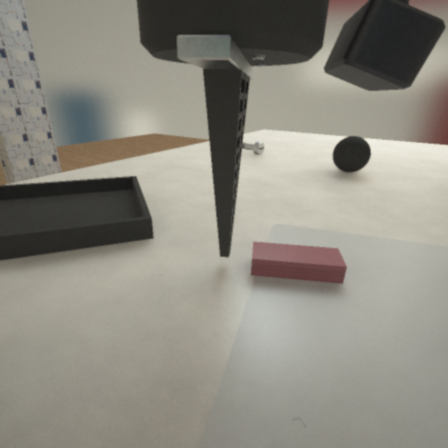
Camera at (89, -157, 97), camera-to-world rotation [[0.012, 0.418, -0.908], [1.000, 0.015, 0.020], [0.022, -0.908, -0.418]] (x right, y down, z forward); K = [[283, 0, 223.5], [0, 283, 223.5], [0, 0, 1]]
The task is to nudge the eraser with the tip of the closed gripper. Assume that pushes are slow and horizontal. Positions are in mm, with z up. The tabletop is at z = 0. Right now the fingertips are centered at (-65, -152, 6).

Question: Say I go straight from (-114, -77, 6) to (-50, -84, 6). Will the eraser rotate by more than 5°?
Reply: Yes.
